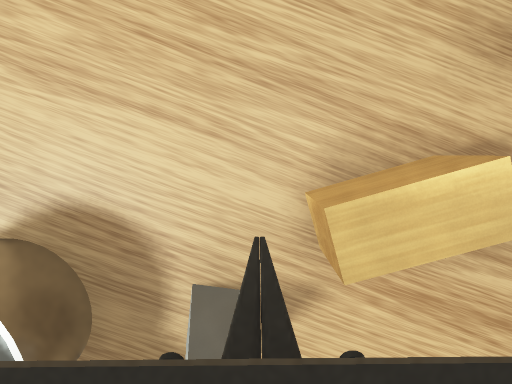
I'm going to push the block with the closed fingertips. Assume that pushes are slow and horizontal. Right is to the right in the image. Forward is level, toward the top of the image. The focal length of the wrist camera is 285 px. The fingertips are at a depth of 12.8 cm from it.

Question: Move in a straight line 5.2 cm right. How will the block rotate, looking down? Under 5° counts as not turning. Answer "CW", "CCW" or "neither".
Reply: CCW
